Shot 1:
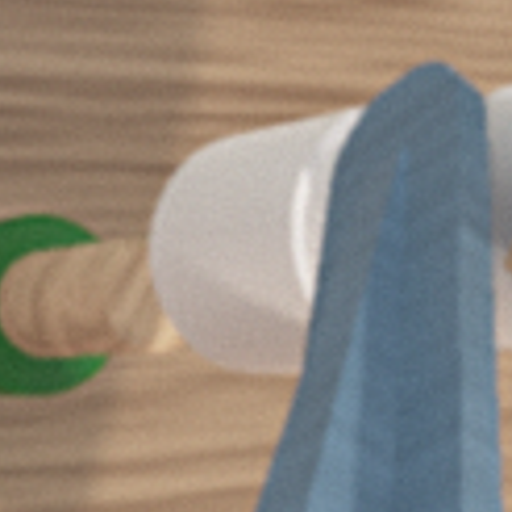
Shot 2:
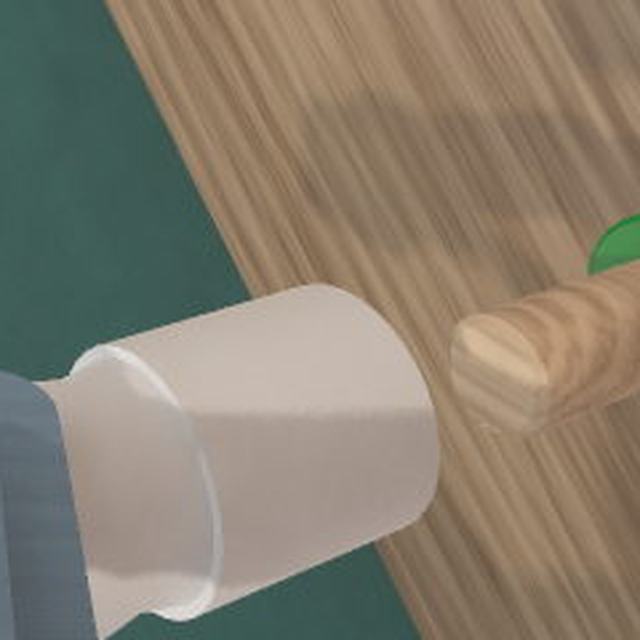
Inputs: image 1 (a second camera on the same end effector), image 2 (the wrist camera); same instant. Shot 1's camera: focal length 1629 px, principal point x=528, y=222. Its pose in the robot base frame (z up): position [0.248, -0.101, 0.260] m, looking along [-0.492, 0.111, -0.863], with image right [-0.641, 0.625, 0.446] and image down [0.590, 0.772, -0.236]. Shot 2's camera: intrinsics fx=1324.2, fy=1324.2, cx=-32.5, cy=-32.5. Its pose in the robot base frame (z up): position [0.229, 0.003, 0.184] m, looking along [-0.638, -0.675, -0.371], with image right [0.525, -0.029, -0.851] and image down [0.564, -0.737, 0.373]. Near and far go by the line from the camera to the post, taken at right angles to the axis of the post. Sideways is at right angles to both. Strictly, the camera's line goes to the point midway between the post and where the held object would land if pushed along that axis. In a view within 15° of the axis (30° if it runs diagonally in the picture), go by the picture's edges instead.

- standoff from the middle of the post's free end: 0.014 m

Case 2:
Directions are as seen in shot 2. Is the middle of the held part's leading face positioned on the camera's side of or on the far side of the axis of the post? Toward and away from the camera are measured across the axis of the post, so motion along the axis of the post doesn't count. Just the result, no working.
far side

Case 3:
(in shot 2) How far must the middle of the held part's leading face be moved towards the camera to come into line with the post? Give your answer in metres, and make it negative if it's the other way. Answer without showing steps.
0.002
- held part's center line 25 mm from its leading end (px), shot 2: x=95, y=493
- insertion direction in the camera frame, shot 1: [-0.65, 0.08, 0.75]
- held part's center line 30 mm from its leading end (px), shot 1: x=478, y=226
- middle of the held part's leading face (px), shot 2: x=347, y=404

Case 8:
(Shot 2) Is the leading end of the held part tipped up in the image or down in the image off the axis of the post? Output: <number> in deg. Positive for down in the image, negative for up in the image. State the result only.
0

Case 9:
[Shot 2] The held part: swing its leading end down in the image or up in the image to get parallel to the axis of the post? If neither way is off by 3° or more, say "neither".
neither
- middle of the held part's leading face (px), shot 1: x=254, y=254
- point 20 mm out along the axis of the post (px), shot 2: x=315, y=443
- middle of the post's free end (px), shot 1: x=161, y=292
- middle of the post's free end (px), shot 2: x=490, y=378
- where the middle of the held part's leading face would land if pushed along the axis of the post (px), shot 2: x=463, y=362
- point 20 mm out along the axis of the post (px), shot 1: x=281, y=280
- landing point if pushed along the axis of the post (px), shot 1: x=175, y=264
